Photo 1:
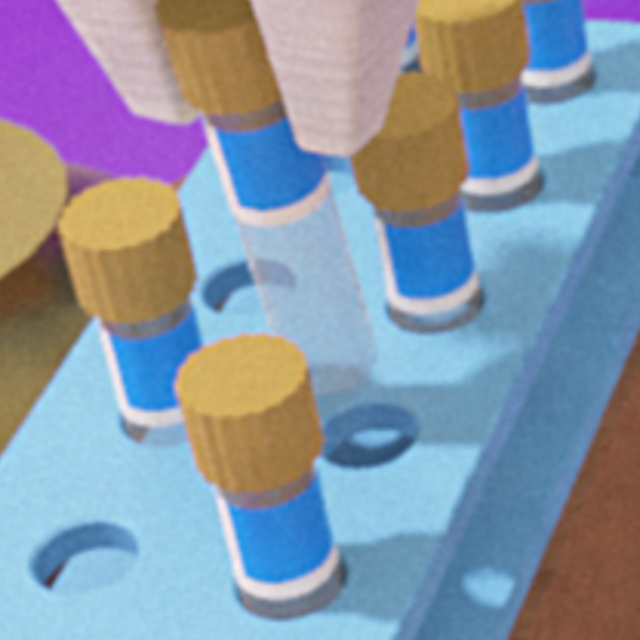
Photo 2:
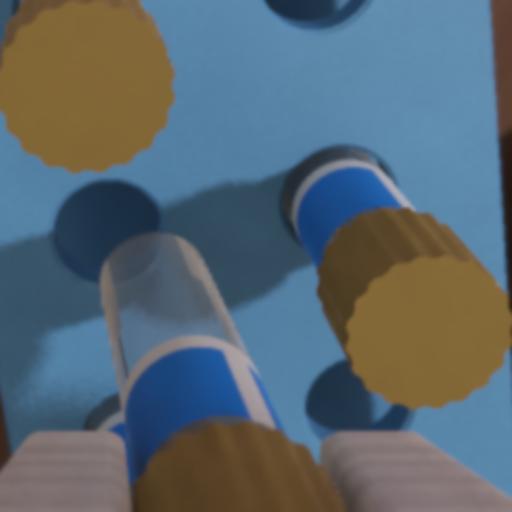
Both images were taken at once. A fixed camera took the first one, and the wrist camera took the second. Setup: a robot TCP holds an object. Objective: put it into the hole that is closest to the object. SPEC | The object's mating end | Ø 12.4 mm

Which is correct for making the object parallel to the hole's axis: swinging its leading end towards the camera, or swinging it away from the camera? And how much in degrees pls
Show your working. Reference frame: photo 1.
Leading end at [332, 364]
50 mm back along its center line: [238, 56]
If it were straight, that would be at [263, 40]
The difference has a component of 10.4 px towards the camera
At about 4.43 px/mm, that's 10.4 / 4.43 = 2.3 mm
Its rear end leans asin(2.3 / 50) = 3° that way, so its leading end points away from the camera
Answer: Towards, 3°

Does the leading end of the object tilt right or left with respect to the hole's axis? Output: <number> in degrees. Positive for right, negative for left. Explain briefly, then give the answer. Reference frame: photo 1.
Leading end at [332, 364]
50 mm back along its center line: [238, 56]
If it were straight, that would be at [263, 40]
The difference has a component of 27.2 px left
At about 8.52 px/mm, that's 27.2 / 8.52 = 3.2 mm
Its rear end leans asin(3.2 / 50) = 4° that way, so its leading end points right
Answer: +4

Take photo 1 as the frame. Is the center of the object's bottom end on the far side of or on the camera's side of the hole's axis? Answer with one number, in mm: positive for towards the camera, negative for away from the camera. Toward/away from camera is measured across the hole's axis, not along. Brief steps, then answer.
Photo 1: leading end at [332, 364], hole at [367, 433]
Photo 2: leading end at [153, 282], hole at [108, 235]
Let g be the gap along the axis, d the offset away from photo 1's camera, and s the offset to the right in photo 1
s ≈ -2.6 mm
In photo 1 it looks 9.6 mm out along the axis: 0.77 g + 0.64 d = 9.6
In photo 2 it looks 5.9 mm out along the axis: 0.39 g + 0.81 d + 0.43 s = 5.9
Solving: g = 8.8 mm, d = 4.4 mm
Answer: -4.4
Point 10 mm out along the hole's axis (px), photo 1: [354, 374]
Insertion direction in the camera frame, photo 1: [0.09, 0.79, 0.60]
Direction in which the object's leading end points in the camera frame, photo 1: [0.14, 0.75, 0.64]
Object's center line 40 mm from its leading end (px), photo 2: [214, 468]
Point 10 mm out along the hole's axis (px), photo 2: [113, 270]
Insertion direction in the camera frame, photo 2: [-0.02, -0.24, 0.97]
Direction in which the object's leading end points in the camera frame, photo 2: [-0.05, -0.17, 0.99]
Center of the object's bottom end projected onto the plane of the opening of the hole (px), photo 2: [146, 249]
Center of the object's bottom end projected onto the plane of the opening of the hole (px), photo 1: [343, 417]
